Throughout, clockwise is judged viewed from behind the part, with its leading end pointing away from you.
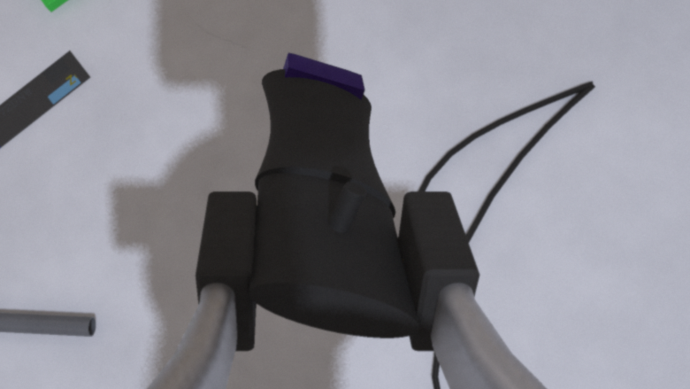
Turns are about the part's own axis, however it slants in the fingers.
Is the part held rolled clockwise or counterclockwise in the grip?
clockwise

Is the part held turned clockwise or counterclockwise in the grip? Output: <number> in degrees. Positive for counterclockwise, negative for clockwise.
-17
